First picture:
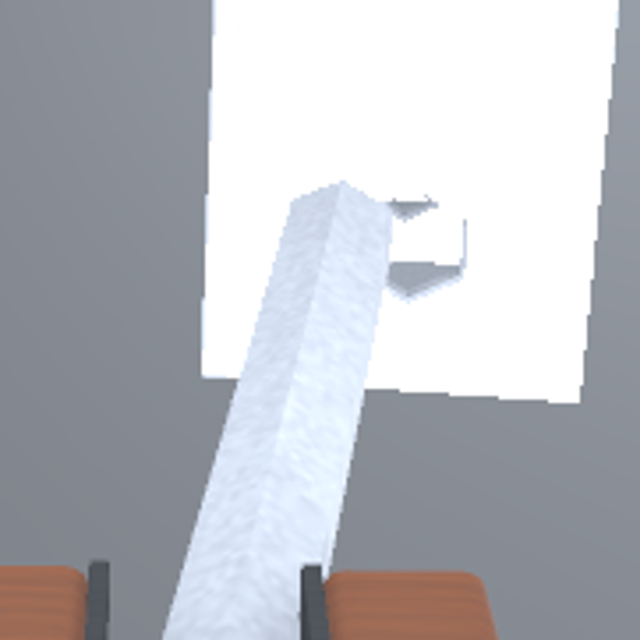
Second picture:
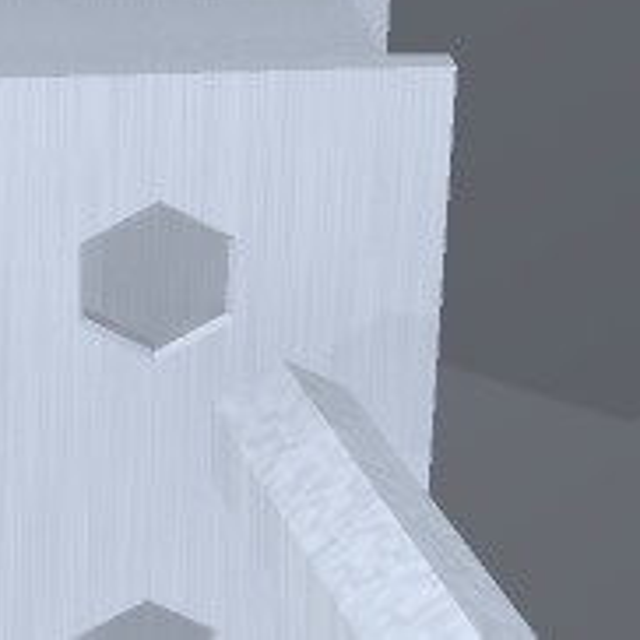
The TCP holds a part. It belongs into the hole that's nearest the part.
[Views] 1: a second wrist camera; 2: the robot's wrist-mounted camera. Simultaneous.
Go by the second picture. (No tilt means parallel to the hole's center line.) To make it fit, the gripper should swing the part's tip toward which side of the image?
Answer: Right
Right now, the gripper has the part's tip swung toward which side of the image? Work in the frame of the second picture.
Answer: Left
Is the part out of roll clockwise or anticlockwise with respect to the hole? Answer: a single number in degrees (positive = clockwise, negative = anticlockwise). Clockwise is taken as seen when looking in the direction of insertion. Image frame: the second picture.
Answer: -1
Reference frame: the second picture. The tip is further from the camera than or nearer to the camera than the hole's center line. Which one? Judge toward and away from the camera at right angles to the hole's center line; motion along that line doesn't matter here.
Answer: Further
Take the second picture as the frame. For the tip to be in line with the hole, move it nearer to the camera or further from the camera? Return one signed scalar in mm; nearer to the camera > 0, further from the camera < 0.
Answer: 7.8
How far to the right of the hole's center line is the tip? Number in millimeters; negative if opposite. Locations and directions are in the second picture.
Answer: 4.8
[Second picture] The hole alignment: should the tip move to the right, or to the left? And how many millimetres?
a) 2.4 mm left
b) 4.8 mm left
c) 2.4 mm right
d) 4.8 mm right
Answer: b
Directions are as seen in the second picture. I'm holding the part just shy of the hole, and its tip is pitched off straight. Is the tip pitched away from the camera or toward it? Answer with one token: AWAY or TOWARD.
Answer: AWAY
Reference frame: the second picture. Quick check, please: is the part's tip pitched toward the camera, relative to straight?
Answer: No
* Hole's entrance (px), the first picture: [410, 247]
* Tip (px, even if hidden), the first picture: [342, 225]
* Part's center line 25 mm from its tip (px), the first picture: [302, 389]
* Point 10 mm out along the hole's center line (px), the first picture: [412, 294]
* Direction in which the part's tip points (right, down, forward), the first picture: [0.21, -0.42, 0.88]
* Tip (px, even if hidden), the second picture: [276, 428]
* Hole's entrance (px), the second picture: [157, 281]
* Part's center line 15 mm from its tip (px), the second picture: [350, 539]
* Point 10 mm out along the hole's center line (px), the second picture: [179, 361]
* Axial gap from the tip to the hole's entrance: 8.9 mm
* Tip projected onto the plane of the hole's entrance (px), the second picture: [252, 356]
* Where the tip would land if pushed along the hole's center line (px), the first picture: [343, 185]
